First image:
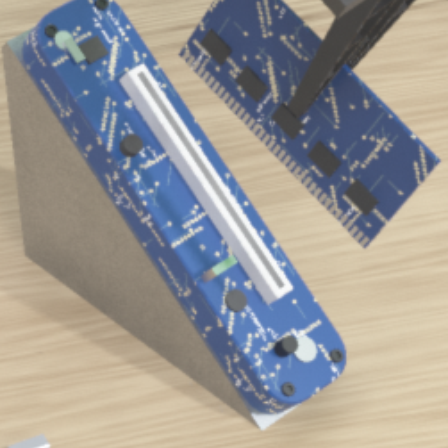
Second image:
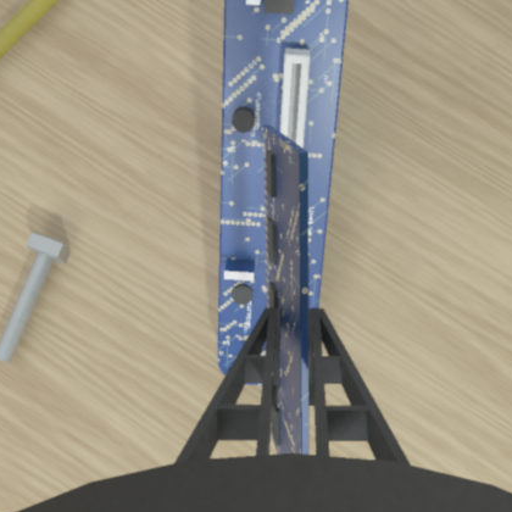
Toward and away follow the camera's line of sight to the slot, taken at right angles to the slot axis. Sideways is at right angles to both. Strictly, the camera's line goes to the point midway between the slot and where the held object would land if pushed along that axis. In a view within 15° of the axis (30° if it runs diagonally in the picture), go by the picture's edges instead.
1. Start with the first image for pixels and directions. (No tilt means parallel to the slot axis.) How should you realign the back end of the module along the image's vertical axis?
Tilt it down
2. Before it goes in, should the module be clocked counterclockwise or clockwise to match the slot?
clockwise
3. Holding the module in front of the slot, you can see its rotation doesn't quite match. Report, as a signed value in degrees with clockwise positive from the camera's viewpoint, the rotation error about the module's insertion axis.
-3 degrees
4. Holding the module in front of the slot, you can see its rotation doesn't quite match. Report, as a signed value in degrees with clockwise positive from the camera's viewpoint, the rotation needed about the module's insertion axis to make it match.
+3 degrees
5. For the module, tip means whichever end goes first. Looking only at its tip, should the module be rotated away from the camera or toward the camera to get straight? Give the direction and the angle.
Away from the camera, 11°
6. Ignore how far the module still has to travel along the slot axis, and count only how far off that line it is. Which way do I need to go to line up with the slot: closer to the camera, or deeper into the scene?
Deeper into the scene.
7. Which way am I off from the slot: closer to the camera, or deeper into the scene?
Closer to the camera.
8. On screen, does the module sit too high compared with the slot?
No
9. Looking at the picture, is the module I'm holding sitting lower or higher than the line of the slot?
lower
